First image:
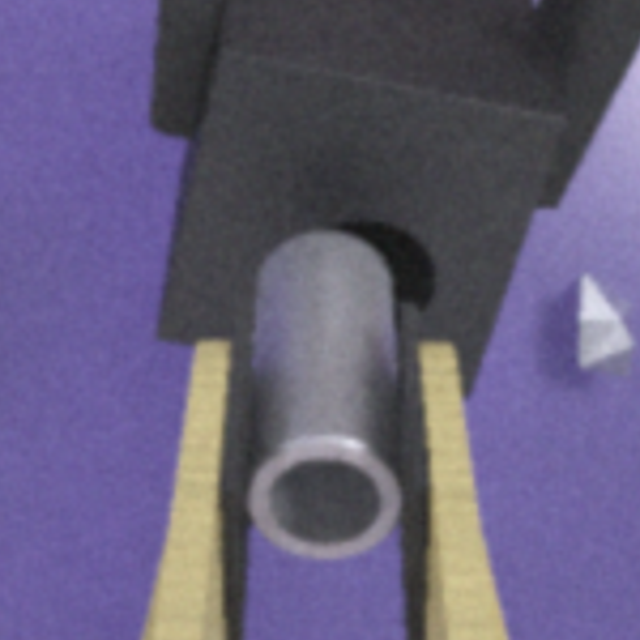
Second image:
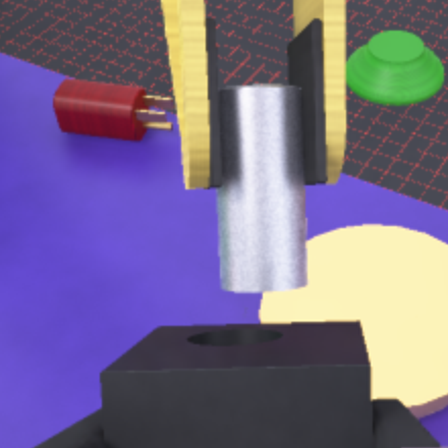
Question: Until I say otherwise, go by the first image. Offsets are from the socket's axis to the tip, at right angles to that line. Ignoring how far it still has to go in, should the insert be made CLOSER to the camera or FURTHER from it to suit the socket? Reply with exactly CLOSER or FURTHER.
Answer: FURTHER

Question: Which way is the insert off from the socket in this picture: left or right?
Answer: left
